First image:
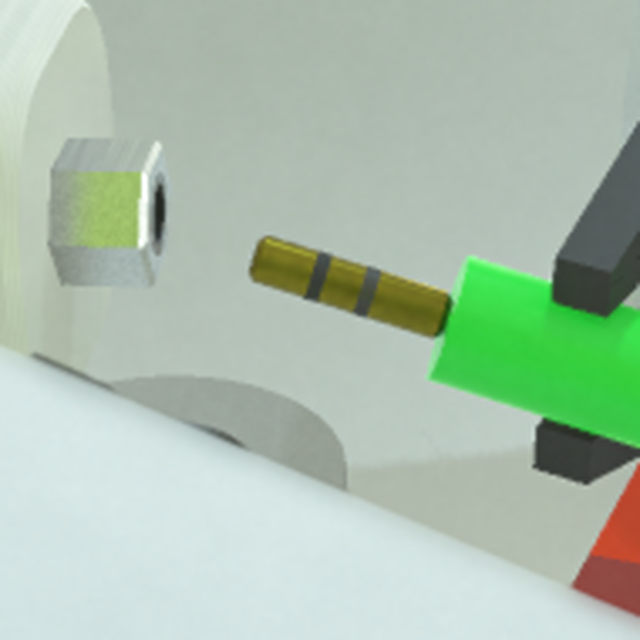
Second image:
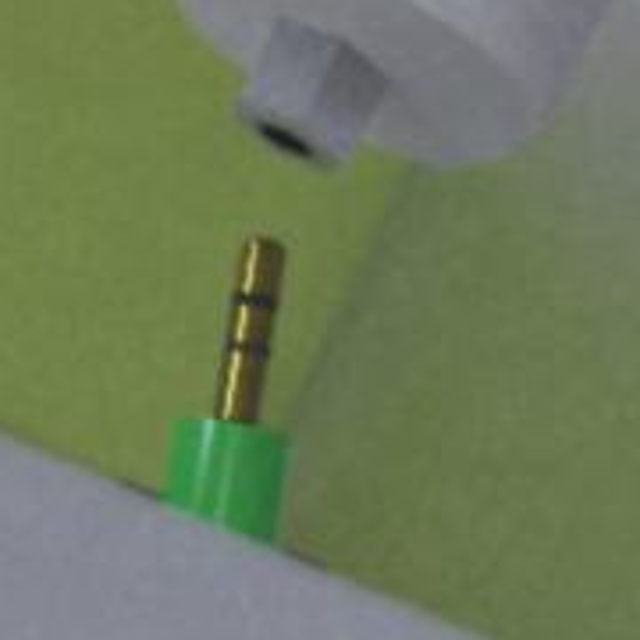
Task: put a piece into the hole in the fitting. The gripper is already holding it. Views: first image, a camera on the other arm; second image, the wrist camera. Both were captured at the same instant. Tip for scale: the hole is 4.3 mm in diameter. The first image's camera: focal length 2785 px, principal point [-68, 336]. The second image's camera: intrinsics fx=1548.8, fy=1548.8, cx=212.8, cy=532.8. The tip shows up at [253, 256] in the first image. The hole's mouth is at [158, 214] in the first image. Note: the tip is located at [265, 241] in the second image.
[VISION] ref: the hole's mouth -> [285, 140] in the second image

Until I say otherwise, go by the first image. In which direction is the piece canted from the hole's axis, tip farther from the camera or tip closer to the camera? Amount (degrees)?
9 deg closer
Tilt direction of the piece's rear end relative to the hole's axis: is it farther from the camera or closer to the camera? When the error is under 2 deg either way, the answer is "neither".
Farther
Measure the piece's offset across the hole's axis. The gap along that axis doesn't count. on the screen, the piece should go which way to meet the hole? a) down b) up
b
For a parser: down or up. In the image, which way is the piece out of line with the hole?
down
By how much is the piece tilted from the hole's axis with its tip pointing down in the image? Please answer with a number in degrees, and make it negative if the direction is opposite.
-16
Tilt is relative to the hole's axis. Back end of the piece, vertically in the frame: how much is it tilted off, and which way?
16°, down
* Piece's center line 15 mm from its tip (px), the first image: [461, 322]
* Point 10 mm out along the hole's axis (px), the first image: [300, 218]
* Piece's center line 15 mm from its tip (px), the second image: [232, 440]
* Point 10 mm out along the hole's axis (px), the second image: [222, 260]
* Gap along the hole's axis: 7 mm
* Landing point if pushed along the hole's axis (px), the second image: [308, 160]
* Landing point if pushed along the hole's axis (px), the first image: [156, 253]
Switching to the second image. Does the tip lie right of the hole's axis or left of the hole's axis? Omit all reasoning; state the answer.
Right
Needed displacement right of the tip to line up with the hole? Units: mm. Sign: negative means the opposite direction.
-2
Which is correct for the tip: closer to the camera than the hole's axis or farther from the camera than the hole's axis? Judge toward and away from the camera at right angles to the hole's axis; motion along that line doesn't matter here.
Farther
